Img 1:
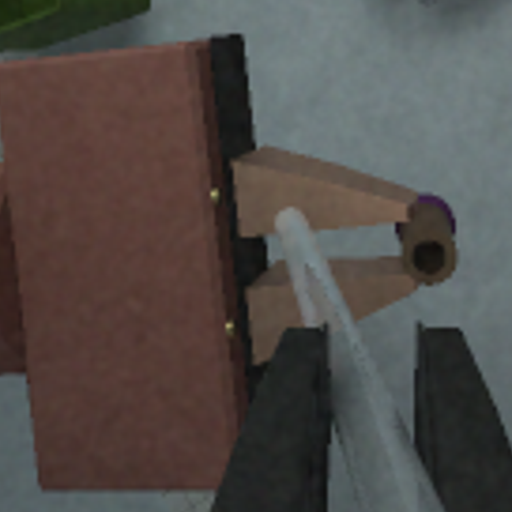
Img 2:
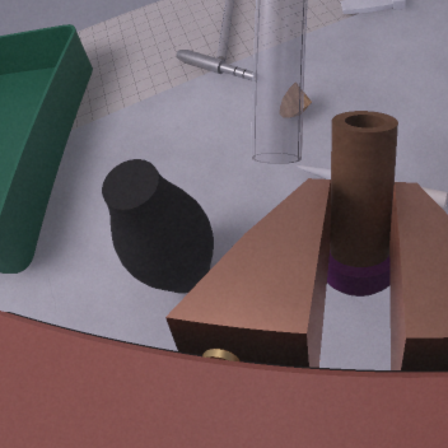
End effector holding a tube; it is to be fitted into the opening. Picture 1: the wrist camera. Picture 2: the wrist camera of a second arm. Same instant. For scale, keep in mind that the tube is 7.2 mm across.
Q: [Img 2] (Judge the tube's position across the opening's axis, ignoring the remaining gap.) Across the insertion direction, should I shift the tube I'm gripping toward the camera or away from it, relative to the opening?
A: I should shift it away from the camera.

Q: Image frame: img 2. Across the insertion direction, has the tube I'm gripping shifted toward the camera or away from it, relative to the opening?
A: It has shifted toward the camera.

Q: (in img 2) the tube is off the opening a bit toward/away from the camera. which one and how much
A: toward, 30.3 mm

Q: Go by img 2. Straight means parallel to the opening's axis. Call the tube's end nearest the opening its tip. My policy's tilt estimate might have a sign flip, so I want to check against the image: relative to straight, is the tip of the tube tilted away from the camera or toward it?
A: The tip is tilted toward the camera.

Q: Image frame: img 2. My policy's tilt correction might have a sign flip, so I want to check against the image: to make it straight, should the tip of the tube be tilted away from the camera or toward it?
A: The tip should be tilted away from the camera.

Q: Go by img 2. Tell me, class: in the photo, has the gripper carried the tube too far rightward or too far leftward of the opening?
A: It has carried it too far leftward.

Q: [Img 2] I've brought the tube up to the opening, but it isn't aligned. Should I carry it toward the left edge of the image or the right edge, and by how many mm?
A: The right edge, 14.7 mm

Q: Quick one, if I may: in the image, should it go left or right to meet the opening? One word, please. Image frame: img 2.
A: right
